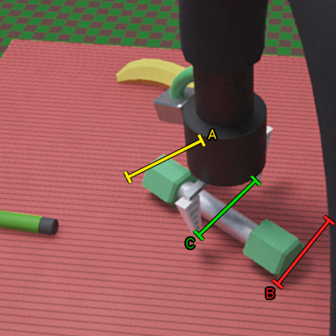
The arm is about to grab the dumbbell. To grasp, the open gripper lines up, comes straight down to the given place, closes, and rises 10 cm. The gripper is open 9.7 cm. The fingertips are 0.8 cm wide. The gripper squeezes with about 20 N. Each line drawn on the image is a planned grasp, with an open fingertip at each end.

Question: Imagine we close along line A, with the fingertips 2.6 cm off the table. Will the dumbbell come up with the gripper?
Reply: No.
